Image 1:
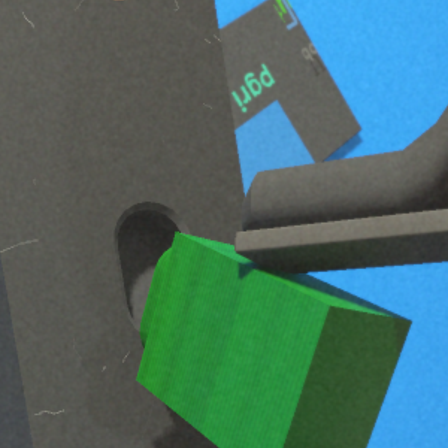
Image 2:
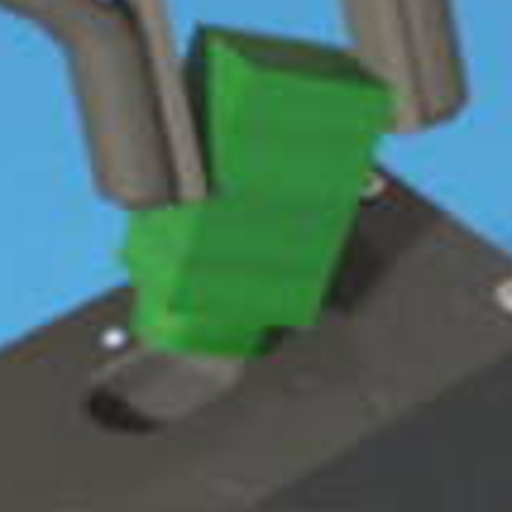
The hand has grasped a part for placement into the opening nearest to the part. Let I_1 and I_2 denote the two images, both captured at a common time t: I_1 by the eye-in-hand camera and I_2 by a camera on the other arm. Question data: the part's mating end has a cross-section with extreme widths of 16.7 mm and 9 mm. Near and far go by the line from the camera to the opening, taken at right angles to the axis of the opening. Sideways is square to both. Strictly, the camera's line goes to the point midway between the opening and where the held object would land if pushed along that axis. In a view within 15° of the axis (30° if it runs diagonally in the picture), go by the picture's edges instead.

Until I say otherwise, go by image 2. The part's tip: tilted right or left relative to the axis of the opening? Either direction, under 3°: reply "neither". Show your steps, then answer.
Tip at (195, 338)
30 mm back along its center line: (283, 97)
If it were straight, that would be at (195, 125)
The difference has a component of 90.7 px right
At about 9.37 px/mm, that's 90.7 / 9.37 = 9.7 mm
Its tail end leans asin(9.7 / 30) = 19° that way, so its tip points left
Final answer: Left

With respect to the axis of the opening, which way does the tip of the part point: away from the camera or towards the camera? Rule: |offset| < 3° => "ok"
Towards

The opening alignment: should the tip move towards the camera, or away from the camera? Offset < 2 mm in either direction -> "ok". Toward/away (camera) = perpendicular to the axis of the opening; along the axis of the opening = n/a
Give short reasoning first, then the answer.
Image 2: tip at (195, 338), opening at (162, 380)
Image 1: tip at (174, 300), opening at (159, 272)
Let g be the gap along the axis, d the offset away from image 2's camera, and s the offset to the right in image 2
s ≈ 3.8 mm
In image 2 it looks 4.6 mm out along the axis: 0.73 g + 0.68 d - 0.01 s = 4.6
In image 1 it looks 4.3 mm across the axis (down is positive): 0.82 d + 0.58 s = 4.3
Solving: g = 4.0 mm, d = 2.6 mm
Final answer: Towards

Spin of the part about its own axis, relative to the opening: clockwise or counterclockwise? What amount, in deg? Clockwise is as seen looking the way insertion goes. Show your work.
Across its tip, its midline runs from (136, 333) to (253, 342)
Matched to the opening, that would run from (145, 342) to (244, 335)
So it's rolled about 13° clockwise
Final answer: Clockwise, 13°

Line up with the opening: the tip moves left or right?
Left

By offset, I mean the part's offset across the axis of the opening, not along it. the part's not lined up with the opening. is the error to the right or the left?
to the right

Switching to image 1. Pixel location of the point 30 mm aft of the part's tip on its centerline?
(313, 384)

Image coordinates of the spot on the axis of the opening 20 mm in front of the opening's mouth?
(230, 242)

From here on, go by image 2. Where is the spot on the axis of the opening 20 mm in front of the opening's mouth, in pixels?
(160, 244)

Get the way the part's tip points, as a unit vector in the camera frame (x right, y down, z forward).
[-0.32, 0.90, 0.30]

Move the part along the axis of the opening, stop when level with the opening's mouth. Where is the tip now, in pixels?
(196, 364)

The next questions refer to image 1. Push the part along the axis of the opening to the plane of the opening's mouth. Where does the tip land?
(162, 304)

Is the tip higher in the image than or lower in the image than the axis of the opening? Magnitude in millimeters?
Lower, 4.4 mm

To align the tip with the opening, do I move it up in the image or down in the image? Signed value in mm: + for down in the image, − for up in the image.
-4.4
